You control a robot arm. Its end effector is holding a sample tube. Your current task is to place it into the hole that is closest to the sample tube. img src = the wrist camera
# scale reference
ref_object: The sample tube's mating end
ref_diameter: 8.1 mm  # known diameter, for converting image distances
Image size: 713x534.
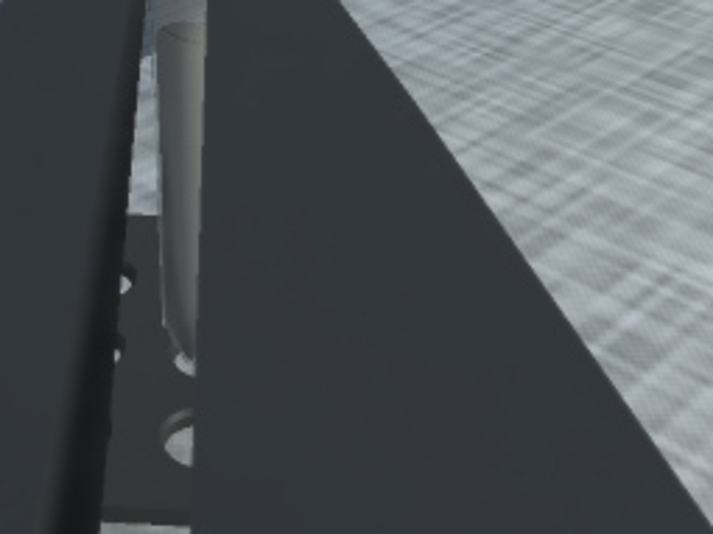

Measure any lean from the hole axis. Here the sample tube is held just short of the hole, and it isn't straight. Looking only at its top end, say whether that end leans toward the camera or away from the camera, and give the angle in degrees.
Toward the camera, 4°
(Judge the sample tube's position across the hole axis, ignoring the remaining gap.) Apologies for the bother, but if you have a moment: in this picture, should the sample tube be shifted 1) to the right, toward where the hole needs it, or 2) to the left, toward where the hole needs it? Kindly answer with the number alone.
1
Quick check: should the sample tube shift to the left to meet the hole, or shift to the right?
It should shift to the right.
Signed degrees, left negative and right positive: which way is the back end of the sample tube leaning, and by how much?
-2°
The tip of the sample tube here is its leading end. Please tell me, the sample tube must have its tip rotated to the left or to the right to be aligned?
To the left.
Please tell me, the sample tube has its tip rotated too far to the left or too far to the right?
Too far to the right.
